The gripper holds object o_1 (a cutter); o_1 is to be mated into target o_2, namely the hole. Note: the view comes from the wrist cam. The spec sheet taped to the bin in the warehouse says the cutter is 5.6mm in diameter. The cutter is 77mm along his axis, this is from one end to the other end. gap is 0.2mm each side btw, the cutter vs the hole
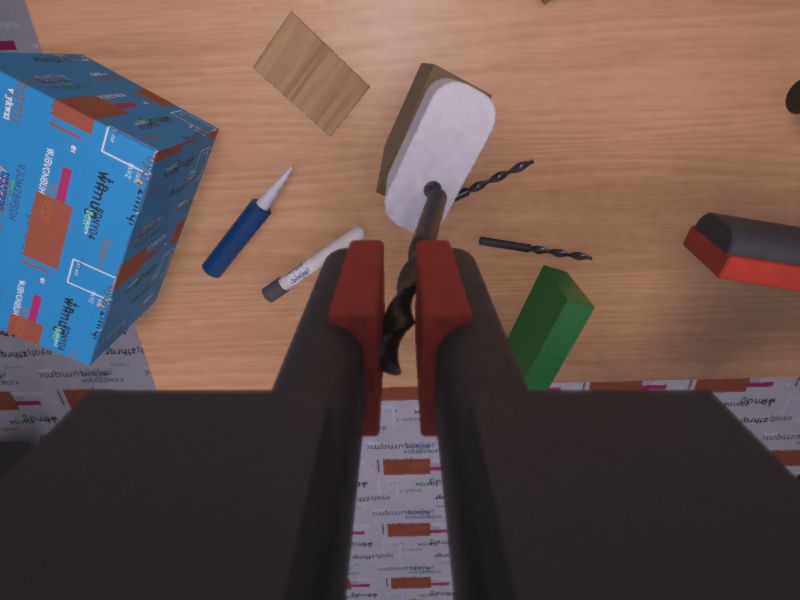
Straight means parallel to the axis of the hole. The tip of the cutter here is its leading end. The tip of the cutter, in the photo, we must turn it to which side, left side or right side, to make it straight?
left
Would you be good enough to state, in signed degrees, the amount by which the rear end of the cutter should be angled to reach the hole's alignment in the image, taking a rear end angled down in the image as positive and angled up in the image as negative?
-5°
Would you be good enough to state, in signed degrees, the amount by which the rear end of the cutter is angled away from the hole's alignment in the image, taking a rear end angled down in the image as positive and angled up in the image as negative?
+5°
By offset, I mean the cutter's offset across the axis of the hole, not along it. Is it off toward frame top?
Yes
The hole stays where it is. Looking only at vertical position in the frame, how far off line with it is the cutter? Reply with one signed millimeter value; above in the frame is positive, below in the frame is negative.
+1.6 mm
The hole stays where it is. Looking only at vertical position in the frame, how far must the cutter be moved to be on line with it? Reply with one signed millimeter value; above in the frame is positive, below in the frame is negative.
-1.6 mm
